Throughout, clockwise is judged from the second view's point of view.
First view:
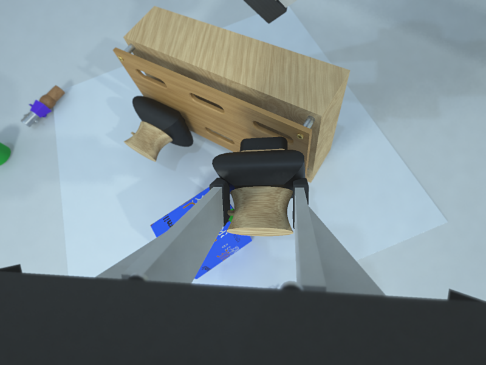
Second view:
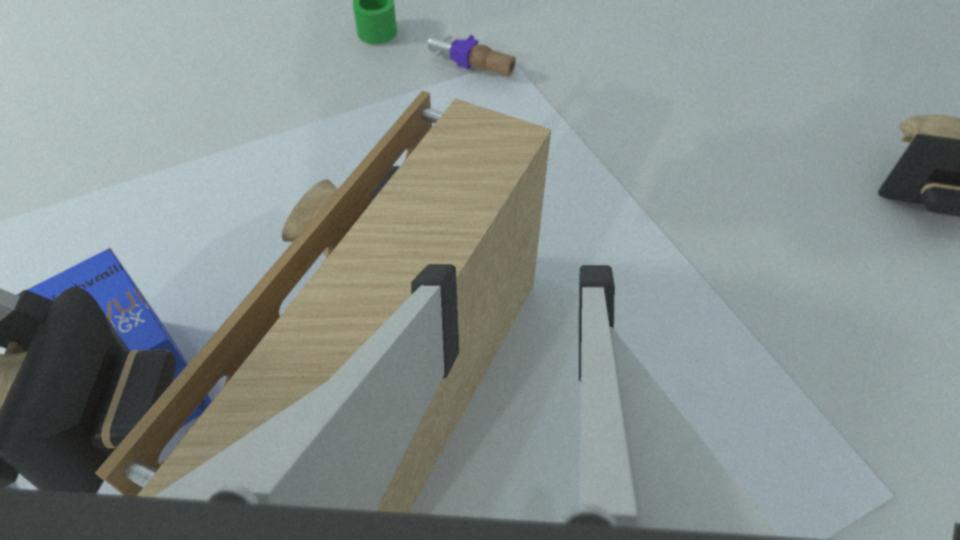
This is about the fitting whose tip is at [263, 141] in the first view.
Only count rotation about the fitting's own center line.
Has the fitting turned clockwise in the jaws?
yes

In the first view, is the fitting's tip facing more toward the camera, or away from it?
away
